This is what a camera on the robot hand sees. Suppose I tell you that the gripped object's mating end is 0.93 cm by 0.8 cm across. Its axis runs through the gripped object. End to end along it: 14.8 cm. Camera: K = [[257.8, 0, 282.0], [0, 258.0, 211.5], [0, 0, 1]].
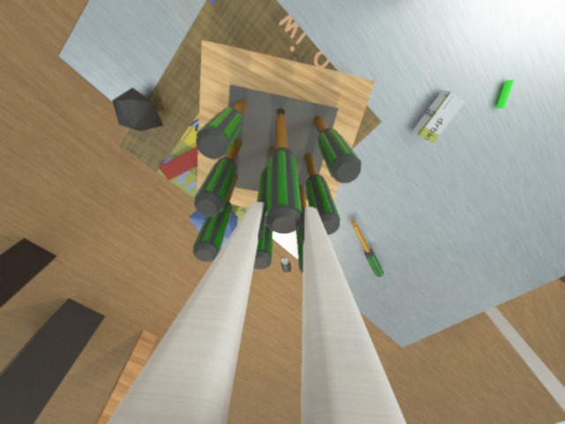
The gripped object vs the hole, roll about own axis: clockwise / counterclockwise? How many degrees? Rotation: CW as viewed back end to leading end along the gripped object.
Counterclockwise, 8°
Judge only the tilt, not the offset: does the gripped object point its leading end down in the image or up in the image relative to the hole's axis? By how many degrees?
Up, 8°
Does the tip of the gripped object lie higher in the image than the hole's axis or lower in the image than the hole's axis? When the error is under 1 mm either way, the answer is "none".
none
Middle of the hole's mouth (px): (280, 112)
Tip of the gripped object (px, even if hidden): (280, 118)
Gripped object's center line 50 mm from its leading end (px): (281, 140)
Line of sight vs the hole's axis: 10°
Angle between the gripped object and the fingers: 5°
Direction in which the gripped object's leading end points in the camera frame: [-0.02, -0.63, 0.78]
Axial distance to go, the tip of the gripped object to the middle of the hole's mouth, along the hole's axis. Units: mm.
Unclear from nearly end-on: roughly 2 to 31 mm. A look from the side would settle it.
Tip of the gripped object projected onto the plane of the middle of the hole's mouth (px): (280, 112)
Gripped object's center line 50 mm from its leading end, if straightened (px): (280, 131)
